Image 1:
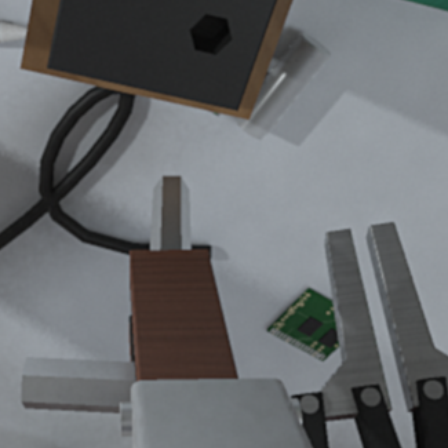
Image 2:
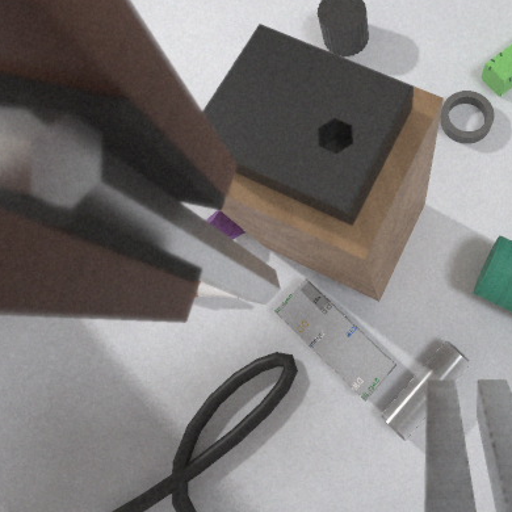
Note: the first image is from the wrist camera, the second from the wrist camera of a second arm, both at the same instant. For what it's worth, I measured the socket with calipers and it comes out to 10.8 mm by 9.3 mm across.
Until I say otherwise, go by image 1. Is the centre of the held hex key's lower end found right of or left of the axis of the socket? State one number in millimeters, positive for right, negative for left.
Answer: -15.6
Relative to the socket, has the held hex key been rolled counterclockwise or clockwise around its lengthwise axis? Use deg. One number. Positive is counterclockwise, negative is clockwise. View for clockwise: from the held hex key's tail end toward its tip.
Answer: 14
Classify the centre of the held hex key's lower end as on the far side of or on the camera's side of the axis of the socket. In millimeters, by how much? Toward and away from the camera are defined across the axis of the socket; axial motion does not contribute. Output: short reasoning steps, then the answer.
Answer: Image 1: tip at (171, 188), socket at (210, 34)
Image 2: tip at (262, 285), socket at (335, 135)
Let g be the gap along the axis, d the offset away from image 1's camera, and s the offset to the right in image 1
s ≈ -15.6 mm
In image 1 it looks 36.4 mm out along the axis: 0.34 g + 0.93 d + 0.11 s = 36.4
In image 2 it looks -30.5 mm out along the axis: 0.44 g - 0.86 d - 0.28 s = -30.5
Solving: g = 0.5 mm, d = 40.8 mm
Final answer: Far side, 40.8 mm
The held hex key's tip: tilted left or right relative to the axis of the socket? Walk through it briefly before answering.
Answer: Tip at (171, 188)
20 mm back along its center line: (170, 227)
If it were straight, that would be at (174, 229)
The difference has a component of 3.6 px left
At about 4.01 px/mm, that's 3.6 / 4.01 = 0.9 mm
Its tail end leans asin(0.9 / 20) = 3° that way, so its tip points right
Final answer: Right
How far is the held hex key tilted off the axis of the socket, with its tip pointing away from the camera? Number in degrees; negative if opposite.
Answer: 2
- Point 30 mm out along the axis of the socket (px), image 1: (223, 83)
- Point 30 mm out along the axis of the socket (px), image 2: (318, 75)
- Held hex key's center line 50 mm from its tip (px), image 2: (161, 230)
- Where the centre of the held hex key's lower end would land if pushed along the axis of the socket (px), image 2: (262, 286)
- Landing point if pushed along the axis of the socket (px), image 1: (171, 187)
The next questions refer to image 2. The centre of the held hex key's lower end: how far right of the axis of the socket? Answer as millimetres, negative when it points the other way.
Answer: -16.5
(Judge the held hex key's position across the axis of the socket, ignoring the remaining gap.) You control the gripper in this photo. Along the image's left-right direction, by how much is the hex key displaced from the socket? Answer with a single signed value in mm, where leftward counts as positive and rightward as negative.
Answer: +16.5 mm
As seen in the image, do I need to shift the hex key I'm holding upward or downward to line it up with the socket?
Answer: upward
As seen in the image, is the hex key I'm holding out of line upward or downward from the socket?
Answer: downward
